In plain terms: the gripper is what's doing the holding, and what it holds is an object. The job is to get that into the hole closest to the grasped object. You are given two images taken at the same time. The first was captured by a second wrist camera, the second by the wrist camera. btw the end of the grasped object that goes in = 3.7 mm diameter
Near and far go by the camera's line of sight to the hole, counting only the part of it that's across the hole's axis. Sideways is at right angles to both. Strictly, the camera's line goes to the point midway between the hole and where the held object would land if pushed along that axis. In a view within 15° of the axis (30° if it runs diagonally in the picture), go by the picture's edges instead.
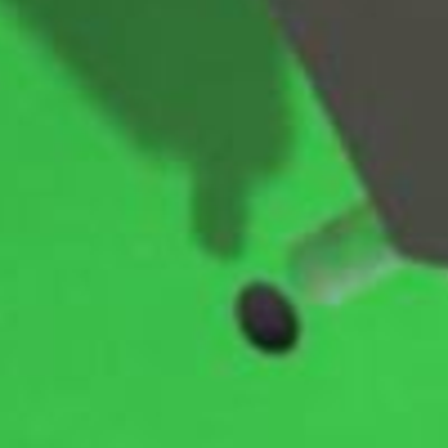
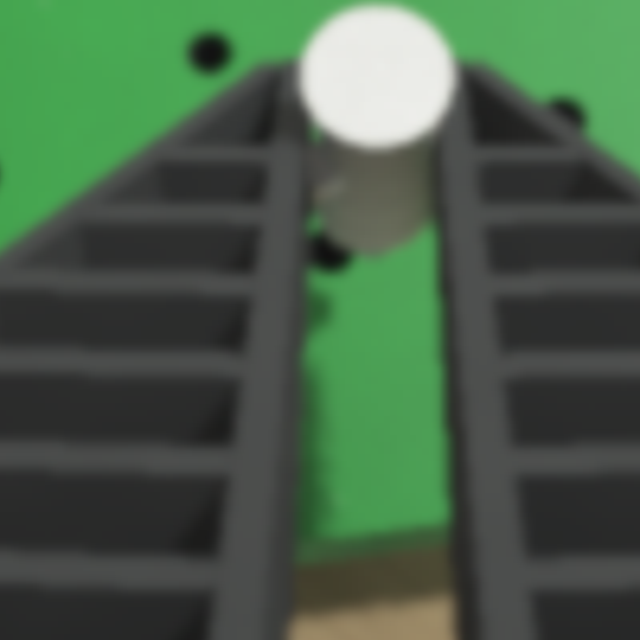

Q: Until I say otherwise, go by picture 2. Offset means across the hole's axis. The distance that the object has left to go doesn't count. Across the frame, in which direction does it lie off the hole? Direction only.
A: right
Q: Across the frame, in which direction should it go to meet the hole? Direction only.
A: left
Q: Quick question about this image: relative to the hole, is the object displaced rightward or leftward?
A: It's displaced rightward.
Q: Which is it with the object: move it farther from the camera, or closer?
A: Move it farther from the camera, 1.6 mm.
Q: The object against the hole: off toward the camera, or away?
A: toward the camera
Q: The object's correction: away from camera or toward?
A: Away from the camera.
